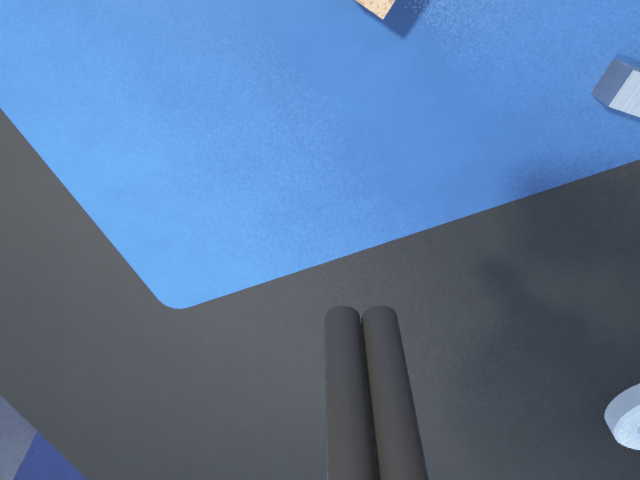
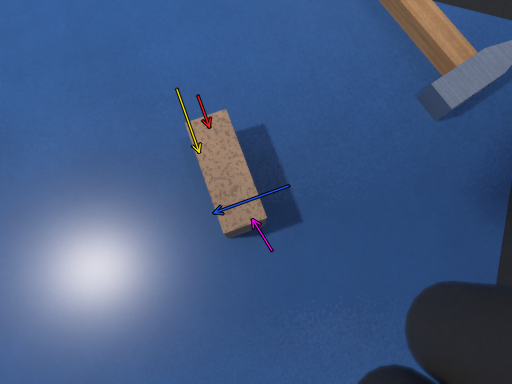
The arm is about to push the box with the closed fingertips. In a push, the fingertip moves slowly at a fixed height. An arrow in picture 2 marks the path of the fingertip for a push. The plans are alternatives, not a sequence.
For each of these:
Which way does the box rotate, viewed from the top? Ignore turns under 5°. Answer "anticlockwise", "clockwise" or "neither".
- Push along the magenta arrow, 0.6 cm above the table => neither
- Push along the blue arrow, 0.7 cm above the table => clockwise
